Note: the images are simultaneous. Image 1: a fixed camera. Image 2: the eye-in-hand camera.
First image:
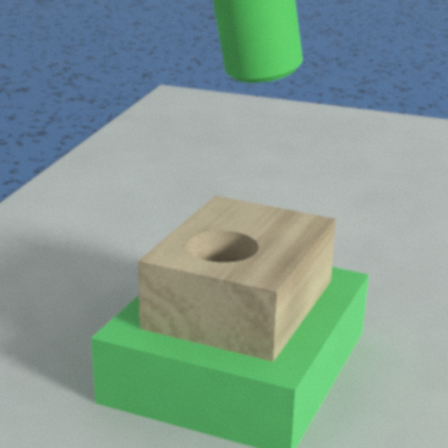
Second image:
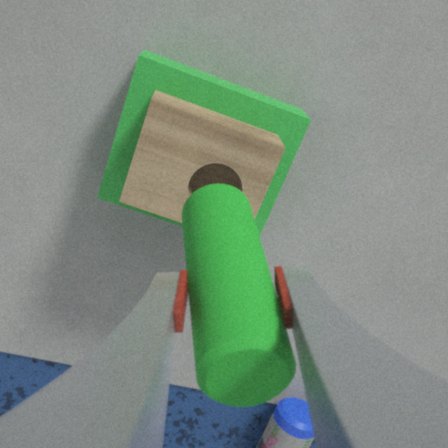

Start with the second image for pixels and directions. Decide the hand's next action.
Swing the held rod's back end 4° to the left and 11° nearer to the camera, pivoting on its tip. Shift the held rod 8.8 mm further from the camera. Then push it straight in.
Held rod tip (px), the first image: (264, 71)
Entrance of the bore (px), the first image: (222, 246)
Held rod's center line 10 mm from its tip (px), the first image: (257, 27)
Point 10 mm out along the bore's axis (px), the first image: (223, 208)
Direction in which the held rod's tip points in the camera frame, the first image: [0.13, 0.83, 0.54]
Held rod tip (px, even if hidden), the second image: (215, 211)
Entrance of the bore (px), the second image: (215, 190)
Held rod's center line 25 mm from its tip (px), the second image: (227, 271)
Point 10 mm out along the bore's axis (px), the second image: (215, 200)
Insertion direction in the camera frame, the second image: [0.01, -0.43, 0.90]
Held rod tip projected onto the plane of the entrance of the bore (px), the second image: (213, 164)
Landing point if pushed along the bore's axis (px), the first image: (257, 246)
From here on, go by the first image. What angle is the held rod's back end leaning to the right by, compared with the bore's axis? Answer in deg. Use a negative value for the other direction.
-11
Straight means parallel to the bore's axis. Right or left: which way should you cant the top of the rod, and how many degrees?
Right, 11 degrees
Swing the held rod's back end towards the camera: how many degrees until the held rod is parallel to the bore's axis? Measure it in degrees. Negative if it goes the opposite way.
-4
